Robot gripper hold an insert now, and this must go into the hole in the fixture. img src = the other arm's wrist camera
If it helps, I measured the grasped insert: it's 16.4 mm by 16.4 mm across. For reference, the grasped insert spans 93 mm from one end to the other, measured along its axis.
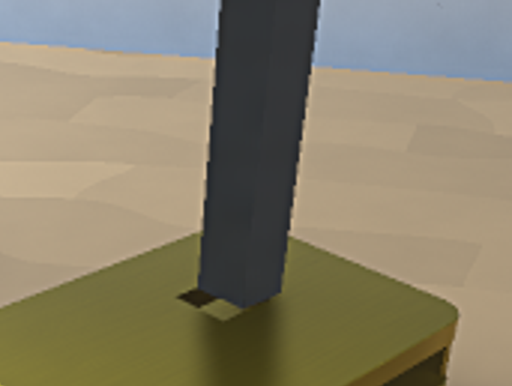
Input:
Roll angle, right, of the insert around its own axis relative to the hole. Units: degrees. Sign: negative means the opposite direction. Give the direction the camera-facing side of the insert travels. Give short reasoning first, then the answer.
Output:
Across its tip, its midline runs from (217, 279) to (262, 301)
Matched to the hole, that would run from (218, 279) to (261, 301)
So it's rolled about 2° right
Final answer: 2
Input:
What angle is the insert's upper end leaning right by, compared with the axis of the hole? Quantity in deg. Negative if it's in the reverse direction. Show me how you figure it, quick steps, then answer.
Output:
Tip at (239, 290)
50 mm back along its center line: (259, 103)
If it were straight, that would be at (246, 104)
The difference has a component of 12.8 px right
At about 4.09 px/mm, that's 12.8 / 4.09 = 3.1 mm
Its upper end leans asin(3.1 / 50) = 4° that way, so its tip points left
Final answer: 4
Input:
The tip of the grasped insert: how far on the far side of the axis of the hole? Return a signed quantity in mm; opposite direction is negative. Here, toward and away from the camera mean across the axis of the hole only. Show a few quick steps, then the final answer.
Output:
Tip at (239, 290), hole at (222, 297)
Gap along the axis ≈ 1.8 mm
Pushed straight in, it lands at (239, 296)
Its miss has a component of 2.4 px farther from the camera
Scale that way ≈ 1.68 px/mm
Offset = 2.4 / 1.68 = 1.4 mm
Final answer: 1.4
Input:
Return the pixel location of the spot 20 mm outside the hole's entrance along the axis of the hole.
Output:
(224, 229)
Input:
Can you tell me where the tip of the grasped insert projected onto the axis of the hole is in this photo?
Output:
(223, 292)
